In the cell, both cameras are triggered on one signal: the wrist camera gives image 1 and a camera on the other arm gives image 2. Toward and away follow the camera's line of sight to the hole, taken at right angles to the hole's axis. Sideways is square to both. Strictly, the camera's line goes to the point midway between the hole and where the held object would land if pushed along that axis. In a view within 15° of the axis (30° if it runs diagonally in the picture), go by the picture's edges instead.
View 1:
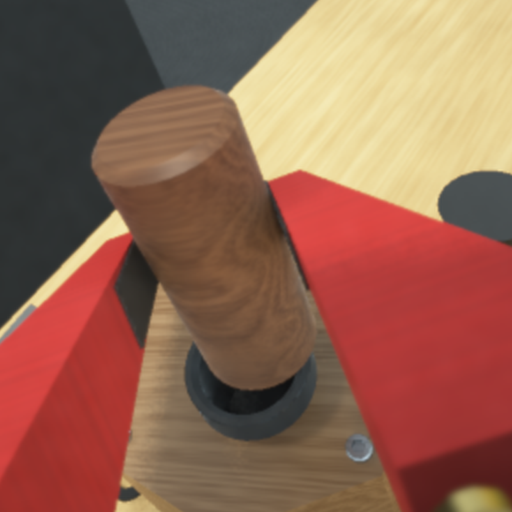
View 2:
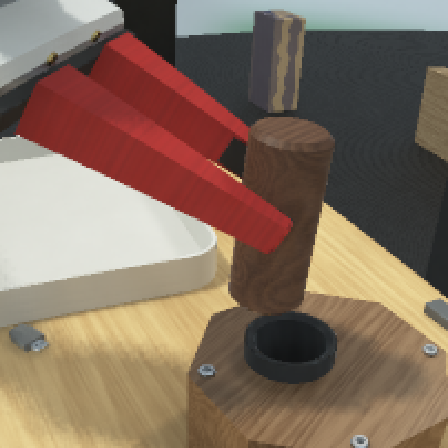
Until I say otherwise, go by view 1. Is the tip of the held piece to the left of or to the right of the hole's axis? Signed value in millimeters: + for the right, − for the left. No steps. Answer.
+6.1
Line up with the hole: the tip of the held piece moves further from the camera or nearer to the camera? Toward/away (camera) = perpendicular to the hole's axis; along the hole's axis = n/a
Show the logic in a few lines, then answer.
View 1: tip at (261, 339), hole at (245, 360)
View 2: tip at (265, 296), hole at (291, 336)
Let g be the gap along the axis, d the offset away from view 1's camera, and s the offset to the right in view 1
s ≈ 6.1 mm
In view 1 it looks 2.2 mm out along the axis: 0.54 g + 0.84 d - 0.03 s = 2.2
In view 2 it looks 14.2 mm out along the axis: 0.81 g + 0.05 d - 0.59 s = 14.2
Solving: g = 22.7 mm, d = -11.8 mm
So: further
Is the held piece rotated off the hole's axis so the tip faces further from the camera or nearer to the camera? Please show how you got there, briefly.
If it were straight, the held piece would be seen about 34° from end-on
It's seen about 37° from end-on
Its top leans 37 - 34 = 3° further from the camera, so its tip points nearer to the camera
So: nearer
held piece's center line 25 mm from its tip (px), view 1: (230, 274)
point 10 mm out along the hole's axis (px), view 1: (235, 341)
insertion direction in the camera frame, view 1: [0.31, 0.72, 0.62]
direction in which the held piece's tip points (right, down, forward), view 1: [0.32, 0.76, 0.57]
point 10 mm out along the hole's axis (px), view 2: (293, 316)
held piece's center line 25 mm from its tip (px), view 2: (275, 238)
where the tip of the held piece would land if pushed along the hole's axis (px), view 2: (261, 344)
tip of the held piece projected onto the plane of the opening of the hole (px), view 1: (282, 383)
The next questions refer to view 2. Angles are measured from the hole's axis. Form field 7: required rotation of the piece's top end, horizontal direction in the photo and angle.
Left, 4°
